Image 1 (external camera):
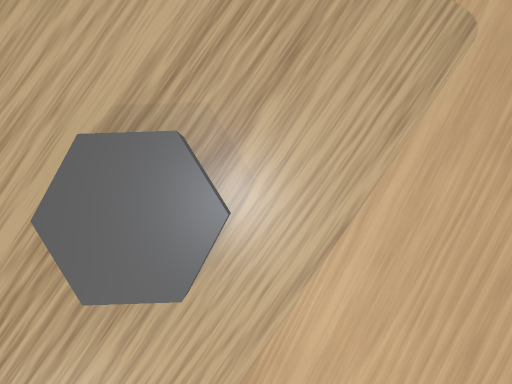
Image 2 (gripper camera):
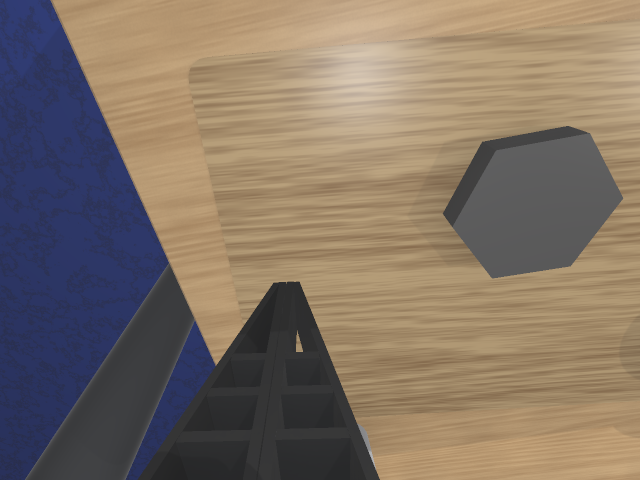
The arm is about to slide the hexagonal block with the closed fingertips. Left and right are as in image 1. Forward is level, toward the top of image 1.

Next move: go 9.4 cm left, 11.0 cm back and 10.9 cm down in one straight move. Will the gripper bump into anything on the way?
Yes.
